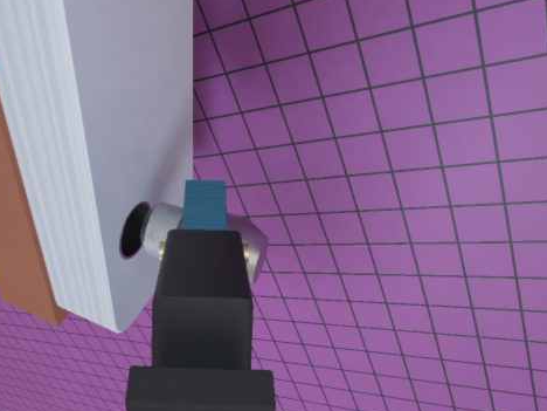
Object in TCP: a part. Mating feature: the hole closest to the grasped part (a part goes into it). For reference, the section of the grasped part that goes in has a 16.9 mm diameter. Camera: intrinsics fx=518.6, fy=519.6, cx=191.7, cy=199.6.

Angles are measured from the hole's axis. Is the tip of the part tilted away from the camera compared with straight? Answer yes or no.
no
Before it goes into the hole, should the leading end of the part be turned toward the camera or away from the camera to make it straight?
away
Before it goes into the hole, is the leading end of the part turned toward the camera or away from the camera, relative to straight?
toward
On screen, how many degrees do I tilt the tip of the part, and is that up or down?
2.4°, up
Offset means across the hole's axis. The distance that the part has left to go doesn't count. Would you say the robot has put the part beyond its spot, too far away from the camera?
Yes
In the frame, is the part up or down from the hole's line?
It's up from the line in the frame.
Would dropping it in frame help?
Yes
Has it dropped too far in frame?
No
